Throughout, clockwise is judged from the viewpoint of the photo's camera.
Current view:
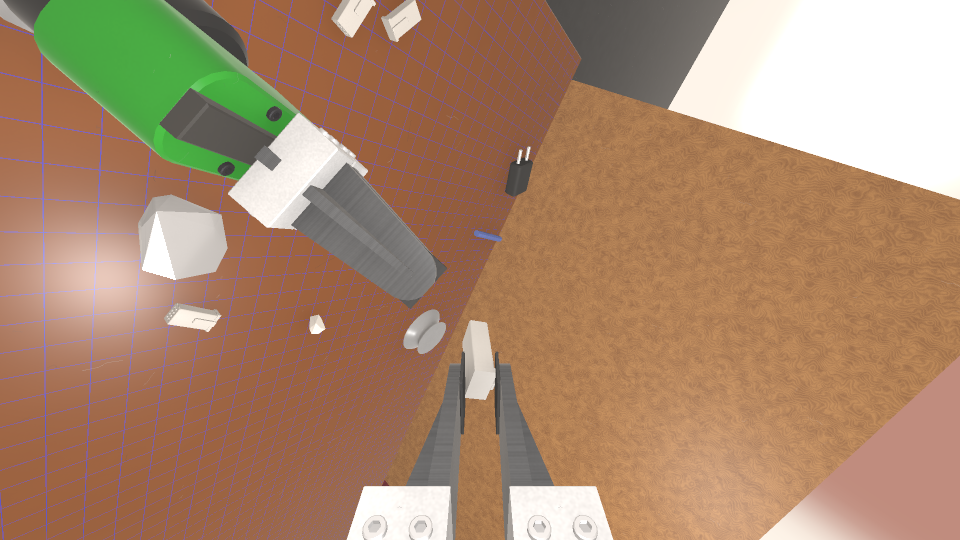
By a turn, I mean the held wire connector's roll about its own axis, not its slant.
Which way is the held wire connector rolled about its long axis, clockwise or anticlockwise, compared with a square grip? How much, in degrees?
clockwise, 15.7 deg
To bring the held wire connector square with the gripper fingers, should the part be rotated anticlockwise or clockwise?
anticlockwise
